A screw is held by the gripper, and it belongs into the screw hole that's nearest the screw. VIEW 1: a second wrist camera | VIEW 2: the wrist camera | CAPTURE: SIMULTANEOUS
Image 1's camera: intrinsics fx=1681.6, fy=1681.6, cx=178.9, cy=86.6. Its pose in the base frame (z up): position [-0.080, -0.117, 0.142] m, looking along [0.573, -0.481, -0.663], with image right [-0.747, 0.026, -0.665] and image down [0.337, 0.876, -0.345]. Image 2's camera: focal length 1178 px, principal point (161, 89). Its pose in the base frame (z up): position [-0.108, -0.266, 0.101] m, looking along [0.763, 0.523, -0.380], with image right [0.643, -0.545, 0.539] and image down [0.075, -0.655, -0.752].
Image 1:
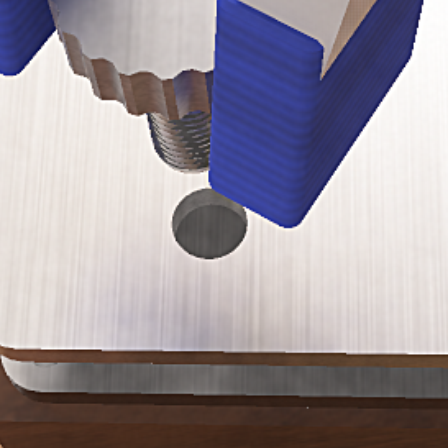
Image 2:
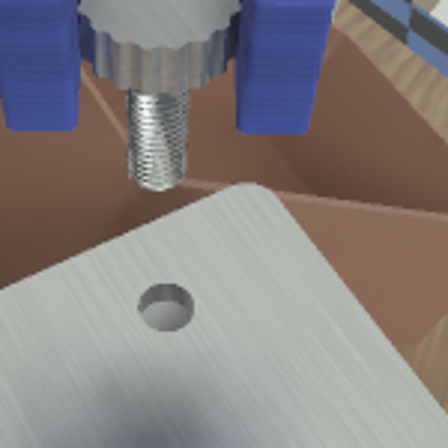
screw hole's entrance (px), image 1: (209, 223)
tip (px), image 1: (193, 137)
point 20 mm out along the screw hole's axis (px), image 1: (198, 152)
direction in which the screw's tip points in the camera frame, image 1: [0.07, 0.43, 0.90]
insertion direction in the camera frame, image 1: [0.07, 0.43, 0.90]
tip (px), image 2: (156, 168)
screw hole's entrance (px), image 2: (166, 307)
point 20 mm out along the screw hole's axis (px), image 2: (168, 229)
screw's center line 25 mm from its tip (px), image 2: (158, 35)
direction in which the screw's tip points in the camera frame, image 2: [-0.01, 0.67, 0.74]
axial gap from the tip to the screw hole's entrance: 30 mm
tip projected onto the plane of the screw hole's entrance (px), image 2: (155, 293)
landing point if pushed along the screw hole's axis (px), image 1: (211, 247)
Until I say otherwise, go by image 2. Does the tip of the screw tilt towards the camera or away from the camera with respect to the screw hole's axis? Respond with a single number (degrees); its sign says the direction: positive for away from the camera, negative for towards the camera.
0
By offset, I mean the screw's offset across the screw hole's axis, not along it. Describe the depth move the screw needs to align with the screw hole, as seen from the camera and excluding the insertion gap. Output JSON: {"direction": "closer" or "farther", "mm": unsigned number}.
{"direction": "closer", "mm": 2}
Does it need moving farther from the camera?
No.
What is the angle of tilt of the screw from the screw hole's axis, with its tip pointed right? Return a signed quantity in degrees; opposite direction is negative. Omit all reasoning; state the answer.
0
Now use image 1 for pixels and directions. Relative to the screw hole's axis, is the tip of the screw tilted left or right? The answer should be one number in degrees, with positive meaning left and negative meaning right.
0
